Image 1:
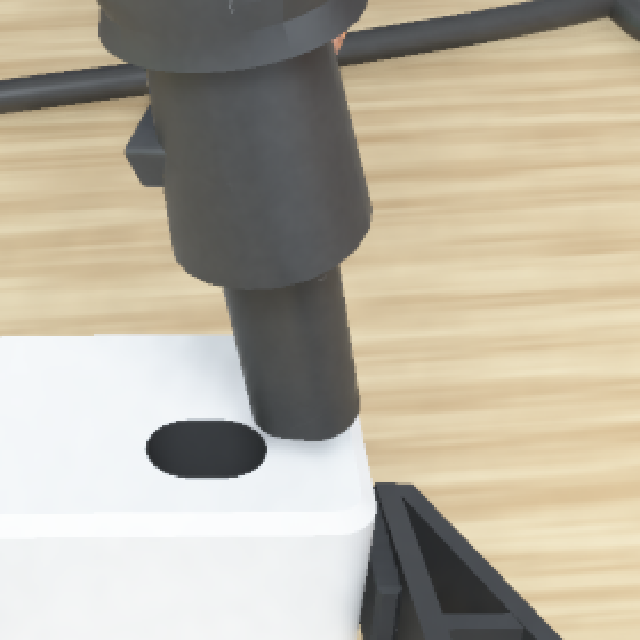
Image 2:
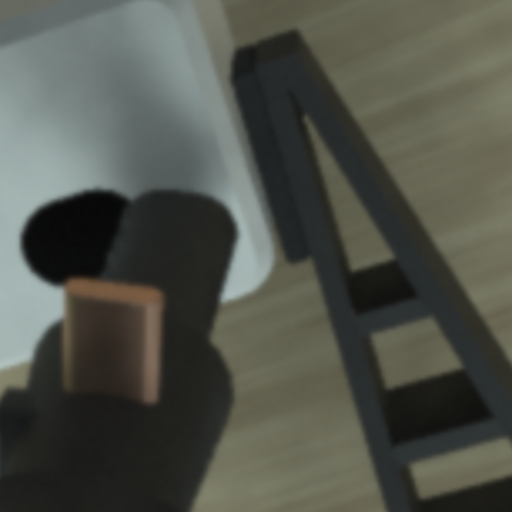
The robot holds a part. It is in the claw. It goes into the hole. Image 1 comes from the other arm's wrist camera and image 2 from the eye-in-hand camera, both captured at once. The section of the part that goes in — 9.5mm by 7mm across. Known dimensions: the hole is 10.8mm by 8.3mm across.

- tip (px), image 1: (306, 412)
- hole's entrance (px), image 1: (206, 448)
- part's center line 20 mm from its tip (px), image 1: (270, 225)
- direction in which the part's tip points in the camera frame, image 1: [0.23, 0.63, 0.75]
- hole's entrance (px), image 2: (83, 239)
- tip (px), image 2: (181, 225)
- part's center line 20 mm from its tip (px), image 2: (131, 384)
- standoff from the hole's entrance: 3.7 mm
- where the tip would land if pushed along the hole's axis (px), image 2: (181, 204)
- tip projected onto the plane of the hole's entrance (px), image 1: (303, 445)

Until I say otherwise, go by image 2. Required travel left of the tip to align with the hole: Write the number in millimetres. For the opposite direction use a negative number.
7.9

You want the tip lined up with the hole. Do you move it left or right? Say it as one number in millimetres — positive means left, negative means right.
7.9

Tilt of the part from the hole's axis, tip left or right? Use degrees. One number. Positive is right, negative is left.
10

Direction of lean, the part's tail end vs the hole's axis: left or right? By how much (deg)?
10° left

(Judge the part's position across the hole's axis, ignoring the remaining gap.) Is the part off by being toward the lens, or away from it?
Toward the lens, 3.4 mm.

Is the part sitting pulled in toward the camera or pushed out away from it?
Pulled in toward the camera, 3.4 mm.

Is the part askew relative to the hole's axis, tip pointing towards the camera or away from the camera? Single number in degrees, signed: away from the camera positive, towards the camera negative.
-10

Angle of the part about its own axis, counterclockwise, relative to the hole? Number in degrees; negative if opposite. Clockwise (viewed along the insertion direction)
-21

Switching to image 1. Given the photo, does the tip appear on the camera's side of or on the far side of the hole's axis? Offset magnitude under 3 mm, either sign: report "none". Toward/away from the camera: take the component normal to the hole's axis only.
none

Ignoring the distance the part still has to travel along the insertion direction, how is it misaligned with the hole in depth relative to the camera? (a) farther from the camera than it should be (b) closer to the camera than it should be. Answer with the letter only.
a

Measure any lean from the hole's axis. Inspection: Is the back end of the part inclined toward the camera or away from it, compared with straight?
The back end is inclined 7° toward the camera.
